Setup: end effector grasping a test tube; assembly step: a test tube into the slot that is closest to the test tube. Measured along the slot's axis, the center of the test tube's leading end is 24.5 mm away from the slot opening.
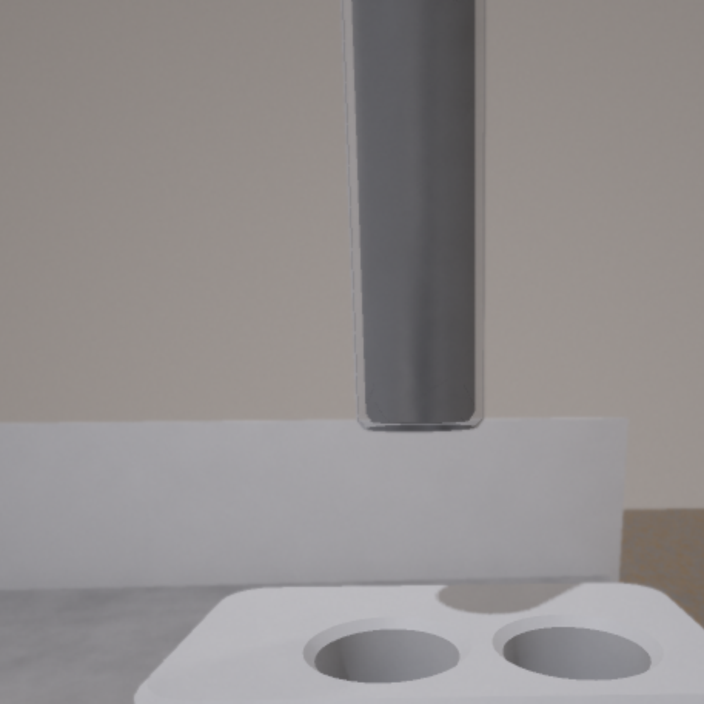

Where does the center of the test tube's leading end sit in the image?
(420, 427)
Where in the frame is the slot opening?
(387, 645)
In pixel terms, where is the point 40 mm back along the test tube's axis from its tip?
(414, 37)
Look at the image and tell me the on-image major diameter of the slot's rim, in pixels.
146 px
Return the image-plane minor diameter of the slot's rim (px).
57 px
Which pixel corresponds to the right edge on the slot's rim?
(459, 643)
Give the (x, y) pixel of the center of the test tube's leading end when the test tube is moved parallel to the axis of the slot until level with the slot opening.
(423, 625)
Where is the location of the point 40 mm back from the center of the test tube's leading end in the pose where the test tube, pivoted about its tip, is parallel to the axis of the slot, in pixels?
(414, 37)
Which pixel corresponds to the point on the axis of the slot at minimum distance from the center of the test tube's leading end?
(381, 432)
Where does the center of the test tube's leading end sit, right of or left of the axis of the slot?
right
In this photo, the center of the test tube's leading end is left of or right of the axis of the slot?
right
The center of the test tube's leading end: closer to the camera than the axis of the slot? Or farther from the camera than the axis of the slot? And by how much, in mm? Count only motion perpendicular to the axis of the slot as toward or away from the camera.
farther, 6 mm
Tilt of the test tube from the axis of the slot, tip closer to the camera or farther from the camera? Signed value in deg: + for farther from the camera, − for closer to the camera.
0
